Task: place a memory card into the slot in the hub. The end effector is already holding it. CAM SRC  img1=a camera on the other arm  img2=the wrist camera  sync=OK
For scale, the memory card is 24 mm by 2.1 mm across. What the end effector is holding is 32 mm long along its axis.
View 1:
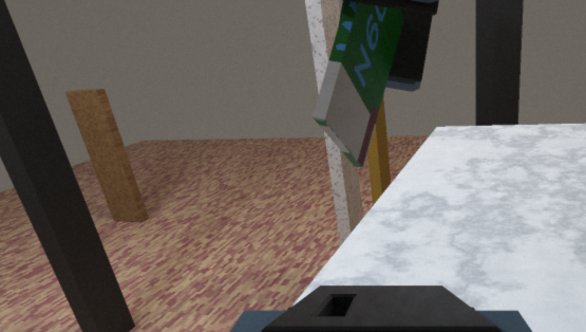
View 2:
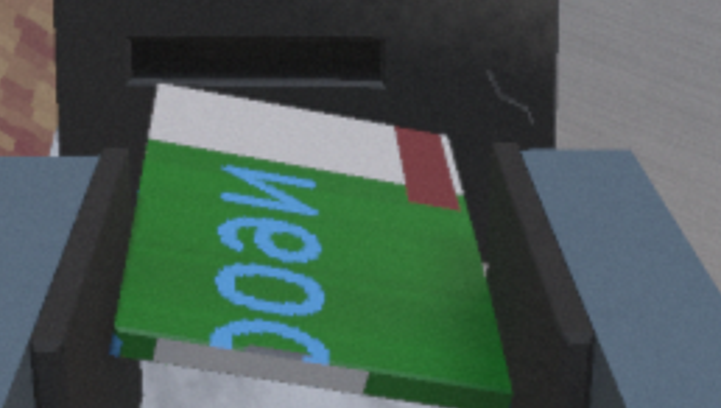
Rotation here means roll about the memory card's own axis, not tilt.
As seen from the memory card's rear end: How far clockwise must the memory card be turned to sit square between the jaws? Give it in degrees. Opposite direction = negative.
-13
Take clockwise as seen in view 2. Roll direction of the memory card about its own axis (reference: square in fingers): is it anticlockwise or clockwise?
clockwise
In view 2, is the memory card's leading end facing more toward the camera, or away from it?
away
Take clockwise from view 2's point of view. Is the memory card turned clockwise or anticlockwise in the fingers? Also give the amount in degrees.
clockwise, 13°
